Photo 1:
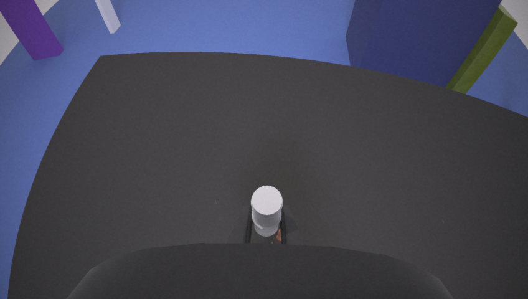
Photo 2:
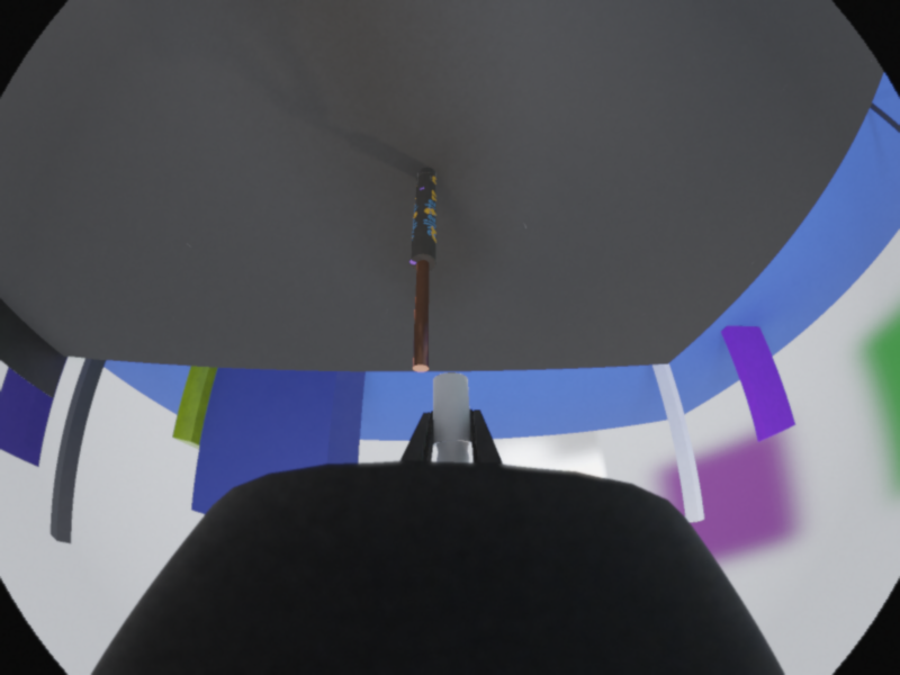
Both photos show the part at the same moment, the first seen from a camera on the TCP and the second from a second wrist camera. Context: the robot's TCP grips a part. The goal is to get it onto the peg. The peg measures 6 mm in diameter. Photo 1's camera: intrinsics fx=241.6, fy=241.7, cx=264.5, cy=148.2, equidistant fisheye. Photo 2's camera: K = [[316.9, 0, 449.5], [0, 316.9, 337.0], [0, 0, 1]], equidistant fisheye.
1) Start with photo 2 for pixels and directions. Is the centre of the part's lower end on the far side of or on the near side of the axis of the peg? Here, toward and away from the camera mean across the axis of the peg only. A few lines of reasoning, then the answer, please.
Leading end at [450, 379], peg at [420, 368]
Gap along the axis ≈ 5.7 mm
Pushed straight on, it lands at [449, 365]
Its miss has a component of 2.5 px to the near side
Scale that way ≈ 1.16 px/mm
Offset = 2.5 / 1.16 = 2.2 mm
Answer: Near side

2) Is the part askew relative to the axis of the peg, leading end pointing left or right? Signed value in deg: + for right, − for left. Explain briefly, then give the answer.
Leading end at [450, 379]
30 mm back along its center line: [453, 460]
If it were straight, that would be at [453, 460]
The difference has a component of 0.0 px left
At about 2.98 px/mm, that's 0.0 / 2.98 = 0.0 mm
Its tail end leans asin(0.0 / 30) = 0° that way
Answer: 0

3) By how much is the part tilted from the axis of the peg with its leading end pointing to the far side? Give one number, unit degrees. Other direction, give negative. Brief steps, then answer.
If it were straight, the part would be seen about 66° from end-on
It's seen about 66° from end-on
Its tail end leans 66 - 66 = 0°
Answer: 0

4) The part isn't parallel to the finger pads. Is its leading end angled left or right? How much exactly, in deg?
0°
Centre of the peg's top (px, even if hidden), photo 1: [286, 225]
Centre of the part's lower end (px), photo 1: [266, 224]
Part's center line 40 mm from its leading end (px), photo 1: [266, 206]
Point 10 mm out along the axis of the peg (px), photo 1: [288, 221]
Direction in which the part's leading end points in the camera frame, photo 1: [0.00, 0.47, 0.88]
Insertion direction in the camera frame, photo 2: [-0.03, -0.85, 0.52]
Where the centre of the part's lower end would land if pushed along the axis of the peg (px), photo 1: [266, 226]
